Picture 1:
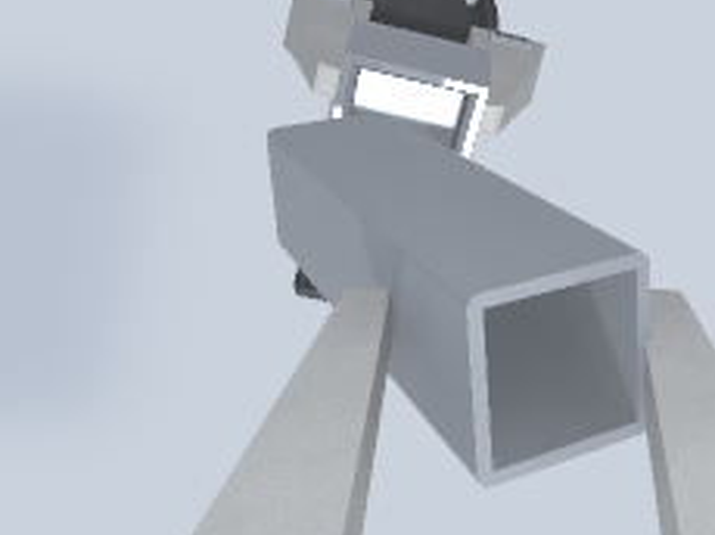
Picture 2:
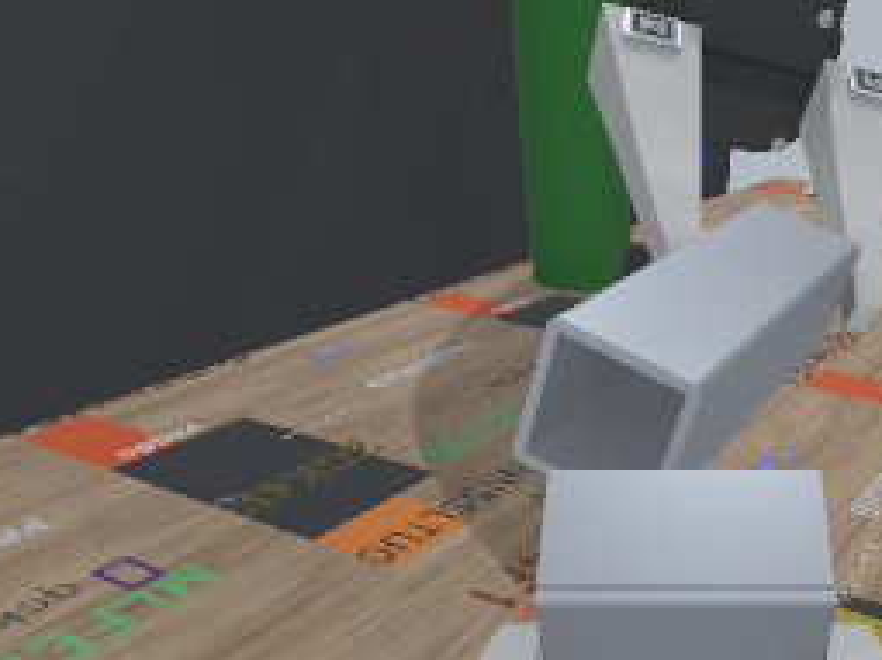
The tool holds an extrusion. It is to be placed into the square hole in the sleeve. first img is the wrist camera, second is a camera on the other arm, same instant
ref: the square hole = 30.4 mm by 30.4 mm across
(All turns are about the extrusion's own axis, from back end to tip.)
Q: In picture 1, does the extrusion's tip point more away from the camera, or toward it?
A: away

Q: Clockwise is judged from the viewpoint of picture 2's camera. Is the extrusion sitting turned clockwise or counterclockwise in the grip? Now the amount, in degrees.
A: 4° clockwise
